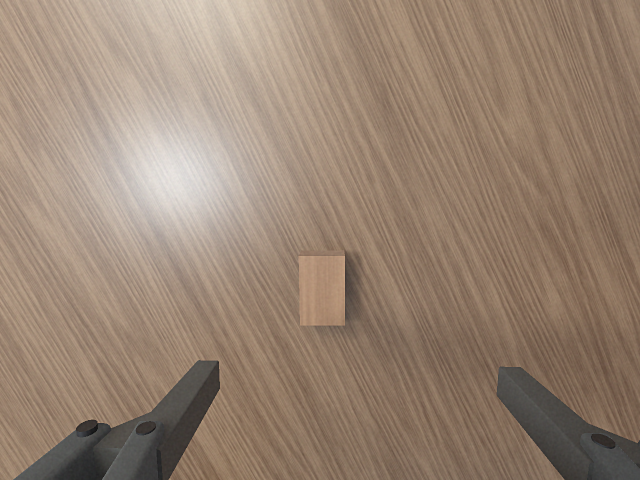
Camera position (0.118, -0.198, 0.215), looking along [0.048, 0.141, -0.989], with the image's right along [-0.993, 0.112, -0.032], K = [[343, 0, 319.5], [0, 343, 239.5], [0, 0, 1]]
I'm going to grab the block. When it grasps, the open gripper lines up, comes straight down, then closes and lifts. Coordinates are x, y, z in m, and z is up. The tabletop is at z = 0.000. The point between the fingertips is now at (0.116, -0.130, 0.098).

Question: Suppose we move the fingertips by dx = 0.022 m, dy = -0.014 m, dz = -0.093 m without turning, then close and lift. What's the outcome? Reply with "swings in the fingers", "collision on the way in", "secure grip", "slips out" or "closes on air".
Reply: secure grip
